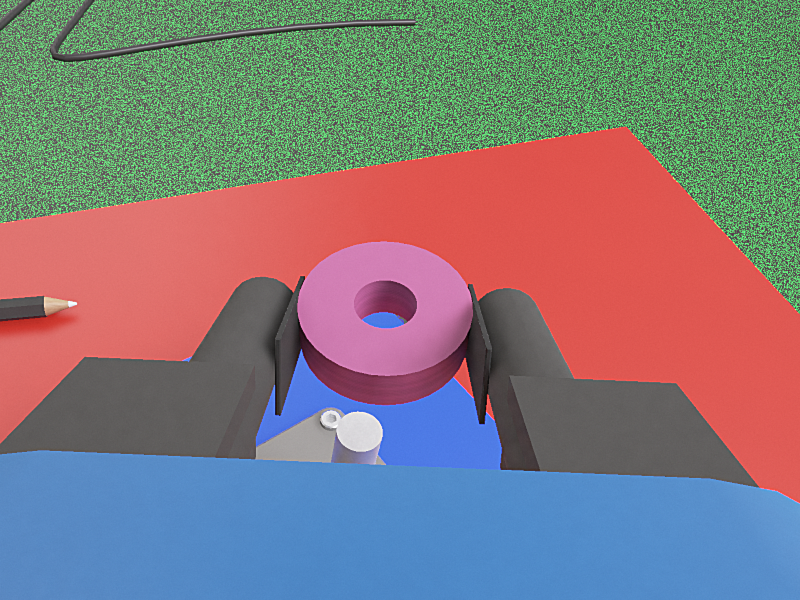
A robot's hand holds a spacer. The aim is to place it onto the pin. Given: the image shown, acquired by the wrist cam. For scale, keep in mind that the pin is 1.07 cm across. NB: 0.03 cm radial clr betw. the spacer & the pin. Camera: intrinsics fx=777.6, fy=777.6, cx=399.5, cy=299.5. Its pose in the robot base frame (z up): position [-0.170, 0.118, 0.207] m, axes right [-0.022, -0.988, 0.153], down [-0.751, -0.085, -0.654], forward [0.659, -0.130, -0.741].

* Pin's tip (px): (359, 431)
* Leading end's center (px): (384, 335)
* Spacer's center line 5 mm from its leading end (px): (384, 318)
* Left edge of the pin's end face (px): (337, 426)
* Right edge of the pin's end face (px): (382, 436)
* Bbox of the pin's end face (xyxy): [336, 411, 382, 451]
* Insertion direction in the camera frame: [-0.15, 0.65, 0.74]
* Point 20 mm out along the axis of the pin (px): (370, 381)
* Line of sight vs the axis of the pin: 32°
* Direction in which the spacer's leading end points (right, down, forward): [-0.04, 0.65, 0.76]

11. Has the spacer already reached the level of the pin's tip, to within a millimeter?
No
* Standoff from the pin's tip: 40.9 mm
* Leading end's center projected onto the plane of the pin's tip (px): (359, 447)

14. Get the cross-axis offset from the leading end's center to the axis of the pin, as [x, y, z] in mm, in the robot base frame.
[4.3, -0.1, 0.0]

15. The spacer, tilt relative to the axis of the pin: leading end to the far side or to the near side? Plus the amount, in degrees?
2° to the far side

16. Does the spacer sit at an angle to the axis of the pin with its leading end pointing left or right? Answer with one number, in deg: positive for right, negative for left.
6

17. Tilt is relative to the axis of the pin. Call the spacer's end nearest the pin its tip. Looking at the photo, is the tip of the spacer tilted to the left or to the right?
To the right.

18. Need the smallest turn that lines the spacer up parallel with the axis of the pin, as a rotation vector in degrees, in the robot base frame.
[6, 1, 0]

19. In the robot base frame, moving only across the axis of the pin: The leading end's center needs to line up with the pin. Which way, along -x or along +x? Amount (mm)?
4.3 mm +x

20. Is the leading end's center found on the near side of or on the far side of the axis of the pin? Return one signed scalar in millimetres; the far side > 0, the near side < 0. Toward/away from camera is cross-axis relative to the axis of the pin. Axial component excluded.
-4.2

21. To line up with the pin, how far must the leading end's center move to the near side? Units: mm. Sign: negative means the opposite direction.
-4.2
